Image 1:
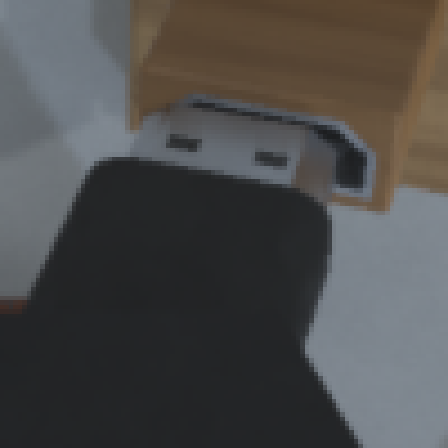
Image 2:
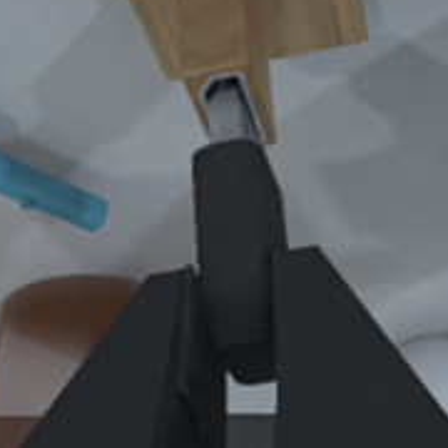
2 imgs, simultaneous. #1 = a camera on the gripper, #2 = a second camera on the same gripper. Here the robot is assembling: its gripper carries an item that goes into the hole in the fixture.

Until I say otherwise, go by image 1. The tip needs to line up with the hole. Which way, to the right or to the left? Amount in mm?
1.6 mm right
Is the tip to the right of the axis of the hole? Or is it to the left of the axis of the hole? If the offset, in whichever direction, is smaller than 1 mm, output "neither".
left
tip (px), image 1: [241, 138]
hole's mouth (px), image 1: [264, 142]
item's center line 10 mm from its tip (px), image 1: [204, 230]
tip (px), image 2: [233, 120]
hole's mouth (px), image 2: [231, 112]
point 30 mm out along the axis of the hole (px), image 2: [246, 312]
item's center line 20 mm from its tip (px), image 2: [244, 247]
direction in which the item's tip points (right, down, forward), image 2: [-0.08, -0.86, 0.50]
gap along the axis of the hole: 0.2 mm
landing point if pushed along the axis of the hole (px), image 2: [233, 119]
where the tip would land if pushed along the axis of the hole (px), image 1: [241, 137]
